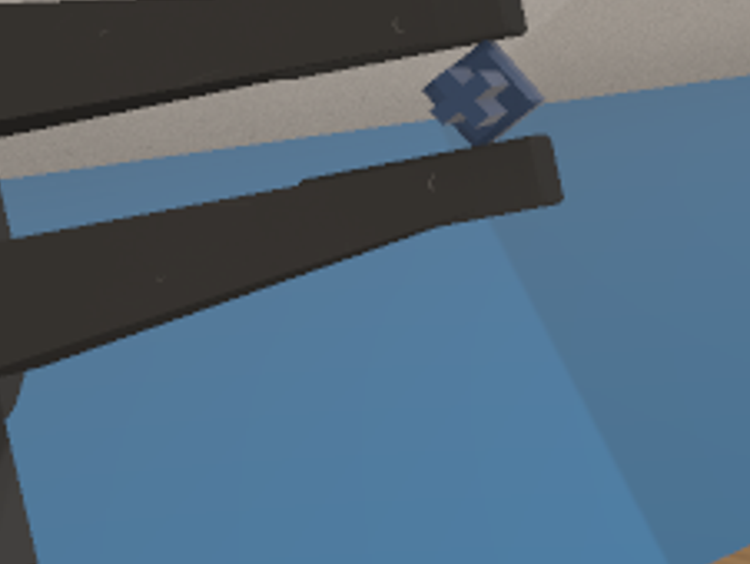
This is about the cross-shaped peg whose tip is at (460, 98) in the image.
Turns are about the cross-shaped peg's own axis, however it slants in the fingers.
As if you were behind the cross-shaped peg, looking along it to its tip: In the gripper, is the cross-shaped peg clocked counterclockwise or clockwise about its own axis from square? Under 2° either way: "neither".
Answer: clockwise
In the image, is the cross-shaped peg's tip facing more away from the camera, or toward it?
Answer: toward
